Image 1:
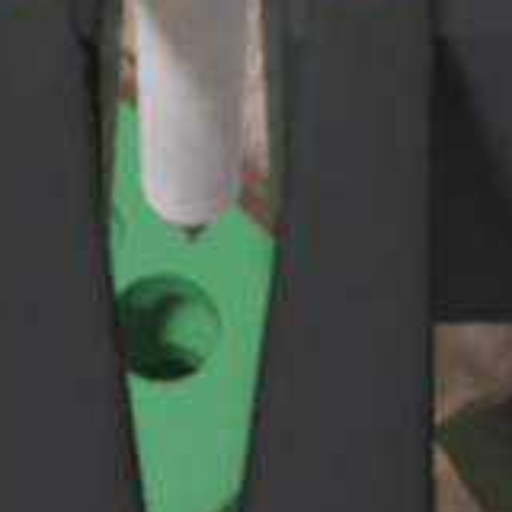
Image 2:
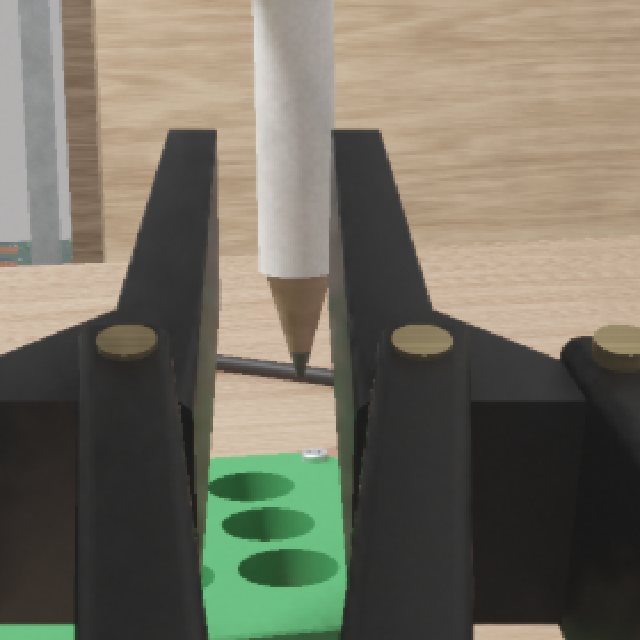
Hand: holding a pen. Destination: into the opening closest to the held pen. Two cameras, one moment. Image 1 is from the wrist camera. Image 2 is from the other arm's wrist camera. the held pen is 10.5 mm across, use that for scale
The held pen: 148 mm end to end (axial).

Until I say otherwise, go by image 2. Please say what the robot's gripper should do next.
Move the pen 2 mm left and 3 mm farther from the camera. Then push it straight in.
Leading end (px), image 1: [191, 238]
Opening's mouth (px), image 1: [163, 327]
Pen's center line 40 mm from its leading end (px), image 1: [191, 60]
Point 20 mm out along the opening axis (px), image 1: [161, 260]
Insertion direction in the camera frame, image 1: [0.00, 0.59, 0.81]
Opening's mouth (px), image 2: [288, 567]
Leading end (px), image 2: [300, 376]
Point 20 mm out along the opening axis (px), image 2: [285, 431]
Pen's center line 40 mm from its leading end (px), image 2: [294, 81]
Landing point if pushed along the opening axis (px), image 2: [304, 575]
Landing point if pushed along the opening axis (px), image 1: [191, 336]
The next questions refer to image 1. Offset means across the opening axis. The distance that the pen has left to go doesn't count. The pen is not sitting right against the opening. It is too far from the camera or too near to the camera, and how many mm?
Too near to the camera, by 1 mm.
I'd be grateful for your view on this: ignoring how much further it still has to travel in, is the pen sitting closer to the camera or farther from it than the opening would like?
closer
